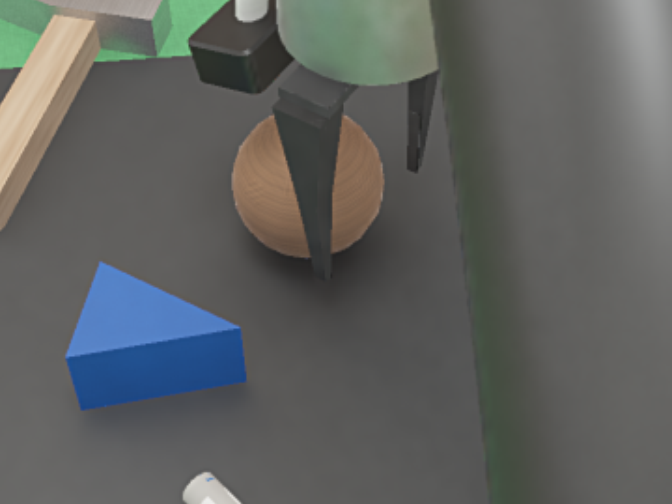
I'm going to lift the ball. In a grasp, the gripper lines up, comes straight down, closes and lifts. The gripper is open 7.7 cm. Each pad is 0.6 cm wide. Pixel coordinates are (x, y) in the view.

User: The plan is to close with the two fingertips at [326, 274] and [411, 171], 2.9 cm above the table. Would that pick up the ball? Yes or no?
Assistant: No
